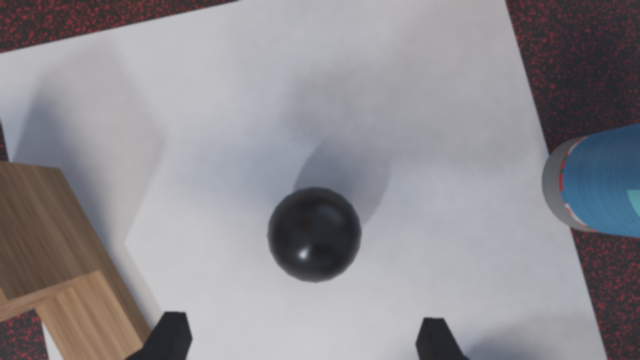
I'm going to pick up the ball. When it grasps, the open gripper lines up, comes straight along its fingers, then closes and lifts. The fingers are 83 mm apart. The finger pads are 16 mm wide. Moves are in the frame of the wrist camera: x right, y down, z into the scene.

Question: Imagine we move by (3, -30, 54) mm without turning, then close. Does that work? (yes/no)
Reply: yes
